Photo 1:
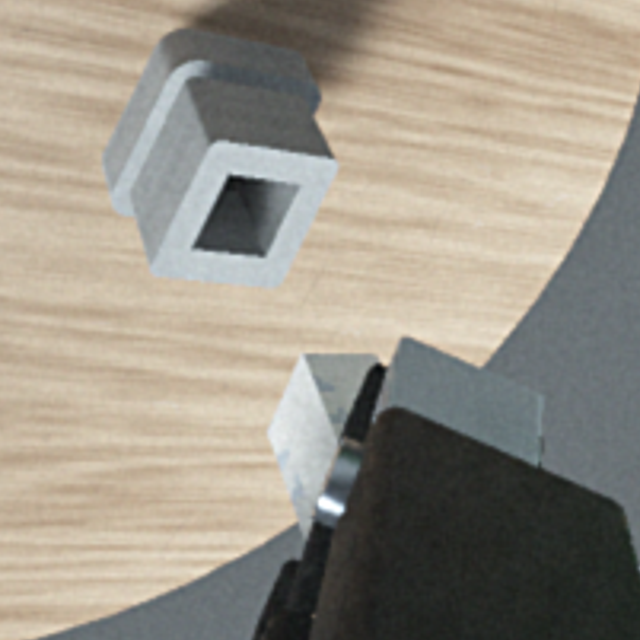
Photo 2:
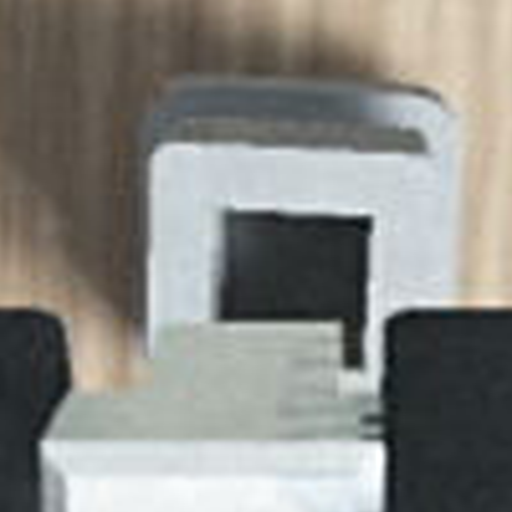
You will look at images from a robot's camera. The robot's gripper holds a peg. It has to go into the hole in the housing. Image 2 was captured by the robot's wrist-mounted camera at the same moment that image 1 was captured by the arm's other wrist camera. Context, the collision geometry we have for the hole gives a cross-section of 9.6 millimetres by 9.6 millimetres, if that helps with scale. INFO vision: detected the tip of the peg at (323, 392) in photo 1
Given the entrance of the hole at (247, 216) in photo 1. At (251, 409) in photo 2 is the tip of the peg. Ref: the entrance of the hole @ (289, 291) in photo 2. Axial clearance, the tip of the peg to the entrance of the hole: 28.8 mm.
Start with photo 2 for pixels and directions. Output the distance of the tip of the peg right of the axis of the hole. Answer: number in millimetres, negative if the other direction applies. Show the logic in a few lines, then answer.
Tip at (251, 409), hole at (289, 291)
Gap along the axis ≈ 28.8 mm
Pushed straight in, it lands at (273, 292)
Its miss has a component of 16.0 px left
Scale that way ≈ 16.61 px/mm
Offset = 16.0 / 16.61 = 1.0 mm
Answer: -1.0
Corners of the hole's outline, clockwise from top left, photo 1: (228, 173), (301, 184), (265, 258), (190, 249)
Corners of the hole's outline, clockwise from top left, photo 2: (212, 207), (373, 215), (365, 372), (207, 365)
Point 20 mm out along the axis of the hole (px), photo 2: (278, 366)
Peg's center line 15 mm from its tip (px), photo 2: (235, 498)
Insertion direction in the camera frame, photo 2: [0.00, -0.31, 0.95]
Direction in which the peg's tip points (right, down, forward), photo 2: [0.00, -0.31, 0.95]
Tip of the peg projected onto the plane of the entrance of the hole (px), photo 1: (249, 208)
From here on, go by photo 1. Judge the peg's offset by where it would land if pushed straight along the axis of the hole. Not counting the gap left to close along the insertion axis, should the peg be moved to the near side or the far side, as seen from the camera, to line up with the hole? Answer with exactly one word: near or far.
far
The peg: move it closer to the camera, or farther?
Farther
